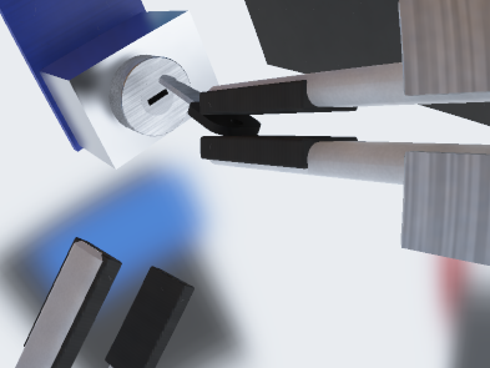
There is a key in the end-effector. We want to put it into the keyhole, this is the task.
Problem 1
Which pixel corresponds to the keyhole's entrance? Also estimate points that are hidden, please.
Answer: [157, 97]
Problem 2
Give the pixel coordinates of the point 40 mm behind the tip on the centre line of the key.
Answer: [230, 122]
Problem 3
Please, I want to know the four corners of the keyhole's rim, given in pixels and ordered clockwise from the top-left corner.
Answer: [146, 100], [165, 88], [168, 93], [149, 106]
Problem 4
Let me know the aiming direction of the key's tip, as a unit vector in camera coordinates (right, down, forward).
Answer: [-0.48, -0.44, 0.76]
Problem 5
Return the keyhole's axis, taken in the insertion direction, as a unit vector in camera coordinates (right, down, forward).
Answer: [-0.47, -0.21, 0.86]
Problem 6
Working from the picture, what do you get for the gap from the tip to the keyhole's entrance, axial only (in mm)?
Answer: 9 mm
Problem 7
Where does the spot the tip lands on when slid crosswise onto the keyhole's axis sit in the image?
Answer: [169, 100]
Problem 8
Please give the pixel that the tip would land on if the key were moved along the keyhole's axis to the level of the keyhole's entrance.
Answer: [153, 75]
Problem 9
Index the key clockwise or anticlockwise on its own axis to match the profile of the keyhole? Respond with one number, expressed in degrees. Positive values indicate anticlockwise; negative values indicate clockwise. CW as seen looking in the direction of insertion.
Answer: +33
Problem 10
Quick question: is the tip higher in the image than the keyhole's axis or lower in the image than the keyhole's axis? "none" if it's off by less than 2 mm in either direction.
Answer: higher
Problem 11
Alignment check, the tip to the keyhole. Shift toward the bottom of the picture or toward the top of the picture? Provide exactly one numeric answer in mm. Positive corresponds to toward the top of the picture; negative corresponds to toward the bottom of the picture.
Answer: -8
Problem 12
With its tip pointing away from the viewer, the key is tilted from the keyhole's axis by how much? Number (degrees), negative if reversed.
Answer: -6
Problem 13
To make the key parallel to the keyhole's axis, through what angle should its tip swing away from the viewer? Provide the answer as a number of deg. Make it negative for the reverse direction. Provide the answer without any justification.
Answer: +6
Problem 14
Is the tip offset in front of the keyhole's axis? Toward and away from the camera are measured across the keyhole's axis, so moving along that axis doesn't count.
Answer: yes
